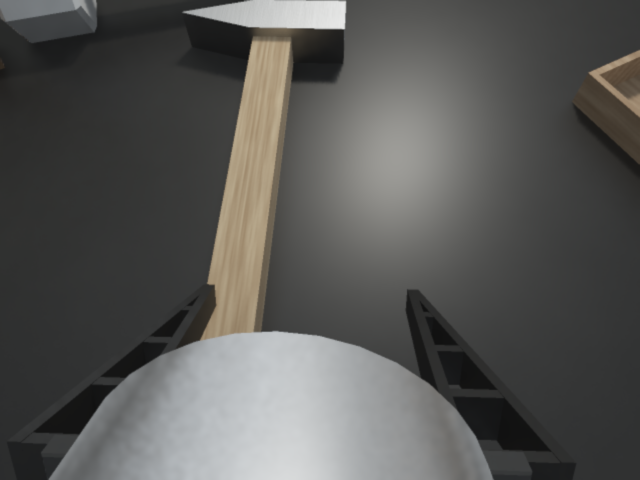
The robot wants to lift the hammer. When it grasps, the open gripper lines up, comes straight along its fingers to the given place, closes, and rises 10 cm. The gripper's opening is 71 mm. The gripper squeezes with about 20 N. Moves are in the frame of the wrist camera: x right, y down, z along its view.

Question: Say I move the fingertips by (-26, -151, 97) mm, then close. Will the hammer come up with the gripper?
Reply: No

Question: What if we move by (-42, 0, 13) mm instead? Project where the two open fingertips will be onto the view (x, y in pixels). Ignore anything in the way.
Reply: (118, 291) and (295, 296)

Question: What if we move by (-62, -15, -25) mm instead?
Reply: (7, 257) and (225, 262)

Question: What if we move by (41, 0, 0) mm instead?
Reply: (323, 295) and (516, 300)

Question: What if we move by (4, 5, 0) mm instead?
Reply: (227, 307) and (418, 312)

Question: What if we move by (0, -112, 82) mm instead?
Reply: (247, 71) and (379, 72)

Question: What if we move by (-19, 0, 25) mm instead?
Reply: (182, 288) and (350, 292)

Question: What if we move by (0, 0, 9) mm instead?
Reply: (220, 292) and (402, 297)
